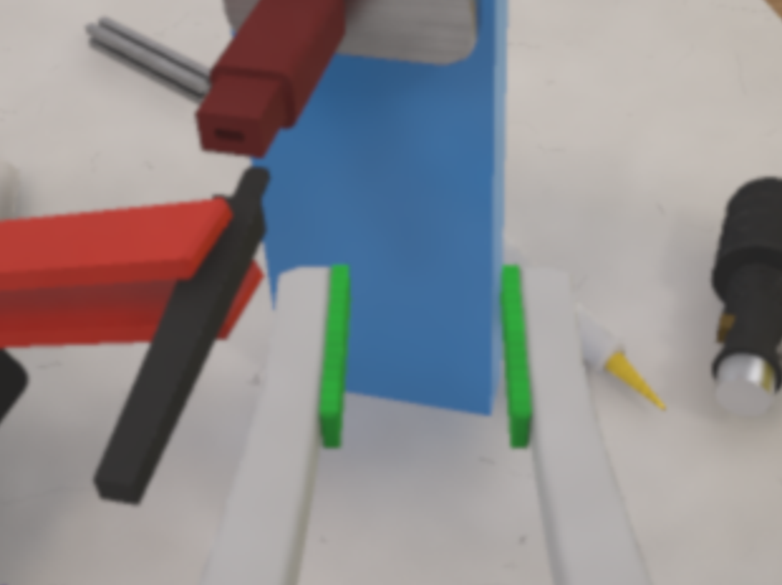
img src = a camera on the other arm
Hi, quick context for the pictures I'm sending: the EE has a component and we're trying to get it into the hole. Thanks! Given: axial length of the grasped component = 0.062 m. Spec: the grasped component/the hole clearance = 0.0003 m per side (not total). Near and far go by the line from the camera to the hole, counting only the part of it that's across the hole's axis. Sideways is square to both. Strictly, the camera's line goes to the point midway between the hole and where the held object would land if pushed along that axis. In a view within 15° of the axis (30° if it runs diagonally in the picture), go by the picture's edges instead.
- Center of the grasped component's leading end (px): x=259, y=168
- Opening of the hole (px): x=229, y=135
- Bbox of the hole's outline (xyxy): [214, 128, 244, 142]
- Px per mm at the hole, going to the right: 5.9
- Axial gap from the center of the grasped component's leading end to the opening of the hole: 2.9 mm
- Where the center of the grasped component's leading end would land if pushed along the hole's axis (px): x=265, y=158
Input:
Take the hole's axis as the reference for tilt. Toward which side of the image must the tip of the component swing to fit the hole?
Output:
Right
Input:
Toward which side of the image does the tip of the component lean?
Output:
Left
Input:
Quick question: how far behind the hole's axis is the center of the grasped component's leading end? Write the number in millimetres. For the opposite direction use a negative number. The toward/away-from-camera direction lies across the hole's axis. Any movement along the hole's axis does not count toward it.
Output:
0.4
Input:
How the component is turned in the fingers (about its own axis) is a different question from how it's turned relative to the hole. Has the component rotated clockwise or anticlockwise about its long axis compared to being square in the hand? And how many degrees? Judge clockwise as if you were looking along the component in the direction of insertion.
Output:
Hard to tell from this view: probably between 43° clockwise and 14° clockwise. A closer look or another angle would help.
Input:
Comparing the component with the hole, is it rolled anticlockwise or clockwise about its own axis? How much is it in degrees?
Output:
Hard to tell from this view: somewhere between 20° clockwise and 10° anticlockwise. A closer look or another angle would help.
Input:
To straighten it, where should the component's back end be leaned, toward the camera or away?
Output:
It should be leaned toward the camera.
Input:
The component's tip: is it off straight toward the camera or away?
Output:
Toward, by 3°.
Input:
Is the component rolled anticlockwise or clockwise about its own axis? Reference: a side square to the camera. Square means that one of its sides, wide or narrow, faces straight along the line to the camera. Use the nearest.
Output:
Anticlockwise
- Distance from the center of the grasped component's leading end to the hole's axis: 7.3 mm
